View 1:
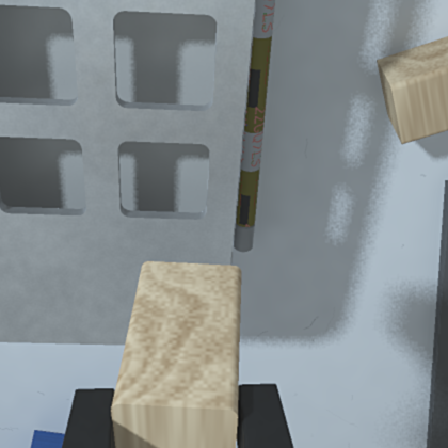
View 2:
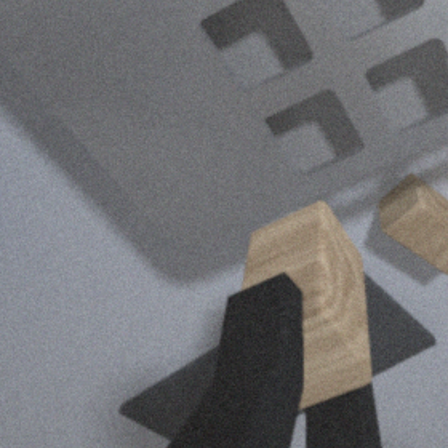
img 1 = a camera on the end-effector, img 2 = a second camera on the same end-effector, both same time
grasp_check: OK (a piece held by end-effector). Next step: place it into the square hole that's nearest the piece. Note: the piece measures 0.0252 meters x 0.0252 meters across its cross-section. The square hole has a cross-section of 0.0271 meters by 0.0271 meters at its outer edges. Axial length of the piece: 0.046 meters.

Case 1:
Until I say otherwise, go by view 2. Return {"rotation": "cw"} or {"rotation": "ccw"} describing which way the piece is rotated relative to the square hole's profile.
{"rotation": "ccw"}
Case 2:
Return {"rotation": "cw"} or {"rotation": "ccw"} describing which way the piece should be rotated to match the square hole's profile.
{"rotation": "cw"}
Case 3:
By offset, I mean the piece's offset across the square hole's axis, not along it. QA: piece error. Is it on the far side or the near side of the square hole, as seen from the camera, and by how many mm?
Far side, 11.3 mm
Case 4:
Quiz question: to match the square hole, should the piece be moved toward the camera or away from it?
Toward it
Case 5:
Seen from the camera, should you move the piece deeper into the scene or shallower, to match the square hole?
Shallower
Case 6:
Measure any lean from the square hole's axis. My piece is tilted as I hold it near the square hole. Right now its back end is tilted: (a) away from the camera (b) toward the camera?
b
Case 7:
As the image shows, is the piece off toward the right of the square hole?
No
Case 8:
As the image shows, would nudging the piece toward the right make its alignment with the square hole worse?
No
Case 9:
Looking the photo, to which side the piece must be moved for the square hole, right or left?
Right
